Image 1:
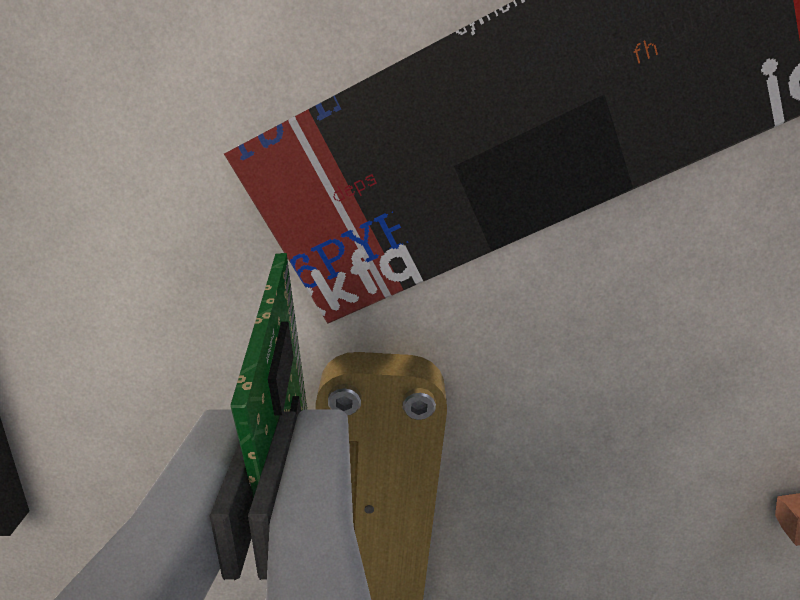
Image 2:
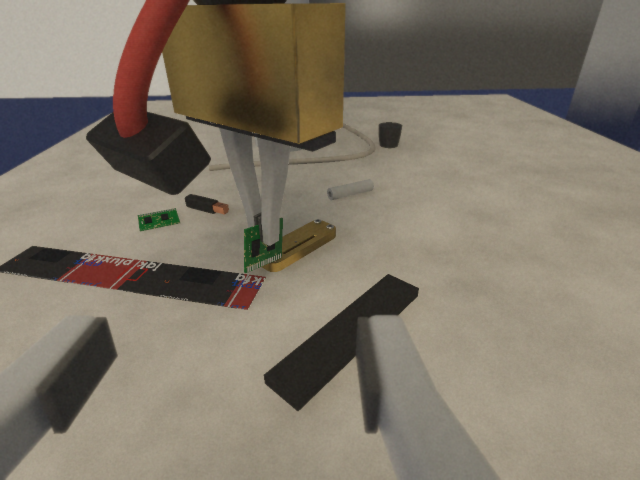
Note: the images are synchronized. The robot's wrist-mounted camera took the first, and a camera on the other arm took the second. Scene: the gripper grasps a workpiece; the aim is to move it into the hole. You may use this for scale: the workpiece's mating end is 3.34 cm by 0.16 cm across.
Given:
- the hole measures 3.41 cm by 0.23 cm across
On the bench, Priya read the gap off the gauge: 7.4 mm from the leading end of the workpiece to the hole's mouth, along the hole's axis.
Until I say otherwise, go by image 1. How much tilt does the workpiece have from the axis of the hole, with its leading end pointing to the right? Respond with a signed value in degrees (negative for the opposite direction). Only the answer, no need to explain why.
-3.8
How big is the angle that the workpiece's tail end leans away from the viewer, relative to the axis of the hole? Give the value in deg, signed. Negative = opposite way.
9.2
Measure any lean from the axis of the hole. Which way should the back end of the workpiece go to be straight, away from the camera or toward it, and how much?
Toward the camera, 9.2 degrees.
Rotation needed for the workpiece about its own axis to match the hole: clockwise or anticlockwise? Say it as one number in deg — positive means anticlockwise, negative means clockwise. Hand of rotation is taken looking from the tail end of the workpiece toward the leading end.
-3.8
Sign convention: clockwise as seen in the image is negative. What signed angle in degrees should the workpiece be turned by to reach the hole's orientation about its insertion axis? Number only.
-3.8
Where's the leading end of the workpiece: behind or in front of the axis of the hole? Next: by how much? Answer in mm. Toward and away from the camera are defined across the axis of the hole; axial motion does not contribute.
In front, 42 mm
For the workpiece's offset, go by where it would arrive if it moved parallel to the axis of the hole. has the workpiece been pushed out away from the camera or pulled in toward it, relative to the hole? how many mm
pulled in toward the camera, 42 mm
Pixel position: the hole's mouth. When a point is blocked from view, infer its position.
(347, 507)
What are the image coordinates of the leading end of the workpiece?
(293, 342)
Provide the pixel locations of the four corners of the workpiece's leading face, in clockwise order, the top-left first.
(275, 252), (286, 252), (308, 413), (299, 414)
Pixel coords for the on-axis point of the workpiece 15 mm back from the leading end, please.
(280, 410)
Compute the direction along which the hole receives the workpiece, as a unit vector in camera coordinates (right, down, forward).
[0.00, -0.43, 0.90]
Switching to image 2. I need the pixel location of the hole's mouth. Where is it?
(299, 244)
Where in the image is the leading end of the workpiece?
(263, 265)
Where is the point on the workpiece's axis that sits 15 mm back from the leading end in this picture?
(264, 244)
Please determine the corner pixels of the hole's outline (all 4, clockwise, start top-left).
(282, 252), (313, 234), (315, 235), (284, 253)
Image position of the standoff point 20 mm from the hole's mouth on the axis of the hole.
(298, 221)
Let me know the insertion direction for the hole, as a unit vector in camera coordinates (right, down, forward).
[0.01, 0.85, 0.52]
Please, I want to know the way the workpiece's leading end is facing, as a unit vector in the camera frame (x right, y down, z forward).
[-0.07, 0.92, 0.39]
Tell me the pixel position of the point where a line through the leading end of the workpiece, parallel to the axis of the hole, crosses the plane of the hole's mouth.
(264, 273)
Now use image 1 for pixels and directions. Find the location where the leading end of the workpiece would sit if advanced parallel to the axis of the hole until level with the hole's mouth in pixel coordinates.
(301, 320)
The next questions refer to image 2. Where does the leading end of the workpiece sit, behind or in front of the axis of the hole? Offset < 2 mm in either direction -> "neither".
In front
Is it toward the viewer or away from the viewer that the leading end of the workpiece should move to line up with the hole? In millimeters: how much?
Away, 35 mm
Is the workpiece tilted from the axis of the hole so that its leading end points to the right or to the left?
Left
